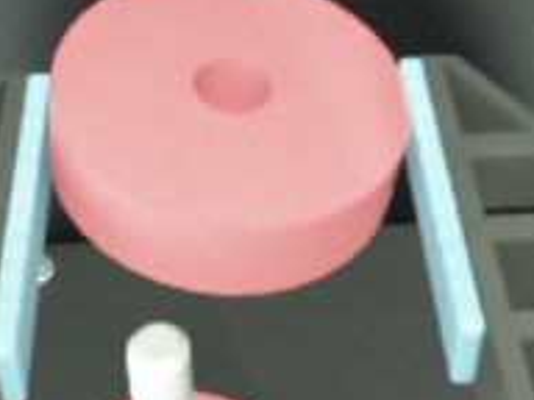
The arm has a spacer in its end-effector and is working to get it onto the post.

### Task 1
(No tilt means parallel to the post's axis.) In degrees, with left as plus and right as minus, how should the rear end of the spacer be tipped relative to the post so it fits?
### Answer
+8.0°
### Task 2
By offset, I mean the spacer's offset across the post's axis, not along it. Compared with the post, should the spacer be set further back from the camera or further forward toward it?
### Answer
Further forward
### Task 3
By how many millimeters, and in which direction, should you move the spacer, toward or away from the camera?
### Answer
3.2 mm toward the camera
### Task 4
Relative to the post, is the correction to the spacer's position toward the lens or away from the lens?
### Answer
Toward the lens
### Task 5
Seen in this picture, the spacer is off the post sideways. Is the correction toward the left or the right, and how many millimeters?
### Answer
Toward the left, 7.9 mm
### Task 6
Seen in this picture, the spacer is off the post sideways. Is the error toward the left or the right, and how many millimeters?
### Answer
Toward the right, 7.9 mm
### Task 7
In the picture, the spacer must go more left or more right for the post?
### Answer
More left
